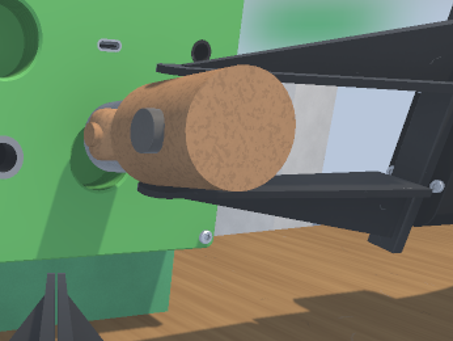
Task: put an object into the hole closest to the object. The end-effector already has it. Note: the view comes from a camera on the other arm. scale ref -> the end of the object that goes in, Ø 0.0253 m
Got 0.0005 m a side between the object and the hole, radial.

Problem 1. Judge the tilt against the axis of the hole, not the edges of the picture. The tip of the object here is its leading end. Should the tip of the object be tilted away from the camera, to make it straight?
Yes
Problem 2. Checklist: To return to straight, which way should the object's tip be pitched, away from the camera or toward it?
The tip should be pitched 2.2° away from the camera.
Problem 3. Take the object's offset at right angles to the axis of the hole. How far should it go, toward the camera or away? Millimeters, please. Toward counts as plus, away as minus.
-1 mm
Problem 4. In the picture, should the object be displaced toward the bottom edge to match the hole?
Yes
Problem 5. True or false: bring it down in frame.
True
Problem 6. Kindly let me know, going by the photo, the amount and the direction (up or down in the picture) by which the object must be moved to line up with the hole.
Down, 8 mm
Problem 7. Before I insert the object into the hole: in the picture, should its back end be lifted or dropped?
Dropped
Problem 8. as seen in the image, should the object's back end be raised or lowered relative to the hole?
it should be lowered.
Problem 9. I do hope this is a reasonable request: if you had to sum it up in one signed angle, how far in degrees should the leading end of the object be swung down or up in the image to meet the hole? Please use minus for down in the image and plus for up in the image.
+6.5°
